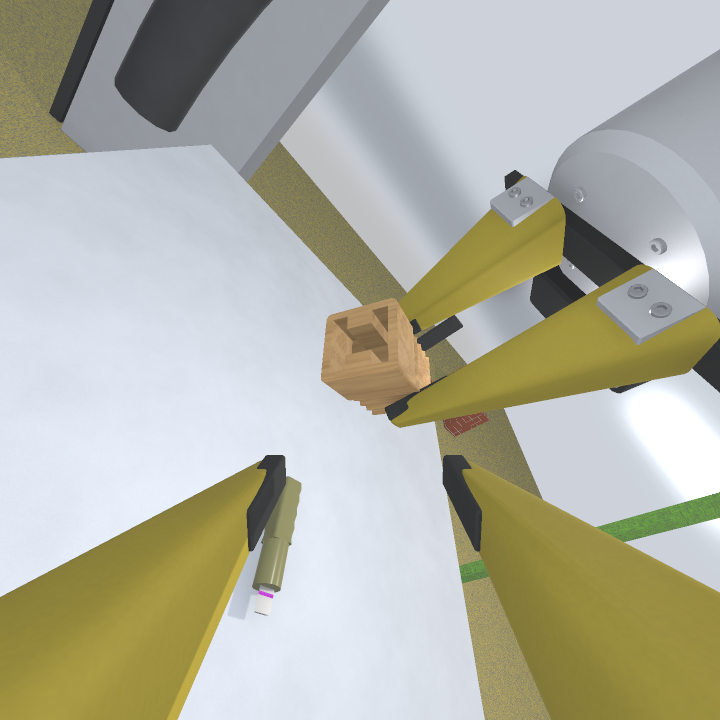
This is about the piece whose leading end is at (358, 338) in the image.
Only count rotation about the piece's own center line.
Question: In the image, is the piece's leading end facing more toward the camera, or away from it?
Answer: toward

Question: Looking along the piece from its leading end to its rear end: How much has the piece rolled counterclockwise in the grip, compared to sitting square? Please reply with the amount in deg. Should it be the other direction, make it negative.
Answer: -21
